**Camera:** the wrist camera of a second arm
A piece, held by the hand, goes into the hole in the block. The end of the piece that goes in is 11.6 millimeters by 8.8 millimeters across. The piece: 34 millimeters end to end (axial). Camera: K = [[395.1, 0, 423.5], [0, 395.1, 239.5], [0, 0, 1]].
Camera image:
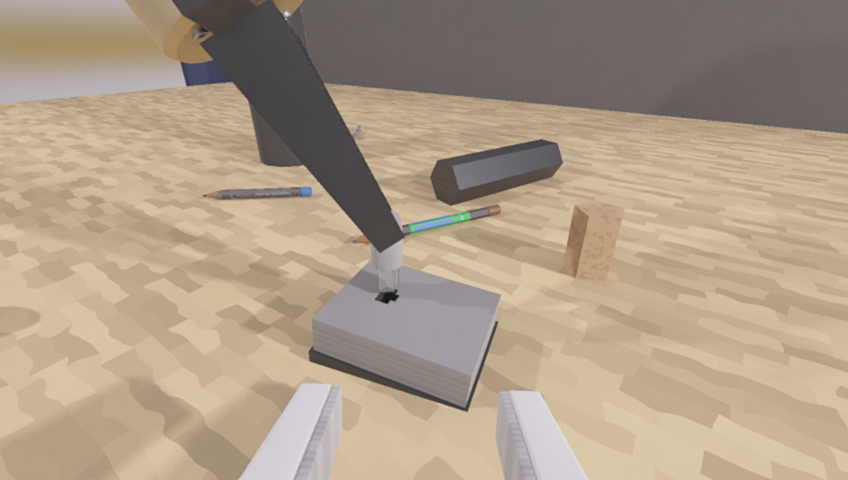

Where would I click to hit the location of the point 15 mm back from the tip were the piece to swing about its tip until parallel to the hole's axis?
(387, 256)
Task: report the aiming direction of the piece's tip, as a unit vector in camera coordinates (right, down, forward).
[-0.05, 0.81, 0.58]
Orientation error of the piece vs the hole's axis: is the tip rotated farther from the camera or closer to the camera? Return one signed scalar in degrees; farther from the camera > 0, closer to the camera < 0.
6
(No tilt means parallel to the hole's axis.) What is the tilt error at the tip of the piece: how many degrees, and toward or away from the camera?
6° away from the camera
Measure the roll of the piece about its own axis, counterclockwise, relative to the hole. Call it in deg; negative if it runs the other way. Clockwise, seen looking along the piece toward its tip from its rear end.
30
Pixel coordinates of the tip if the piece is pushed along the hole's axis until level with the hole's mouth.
(386, 289)
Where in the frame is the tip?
(386, 283)
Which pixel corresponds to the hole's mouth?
(386, 294)
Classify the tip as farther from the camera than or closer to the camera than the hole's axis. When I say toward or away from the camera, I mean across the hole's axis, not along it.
farther
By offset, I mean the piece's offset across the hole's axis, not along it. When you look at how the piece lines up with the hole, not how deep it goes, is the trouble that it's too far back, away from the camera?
Yes
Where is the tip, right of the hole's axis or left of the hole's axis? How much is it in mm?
0 mm
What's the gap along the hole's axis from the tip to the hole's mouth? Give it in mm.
3 mm
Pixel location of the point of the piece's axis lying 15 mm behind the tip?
(386, 258)
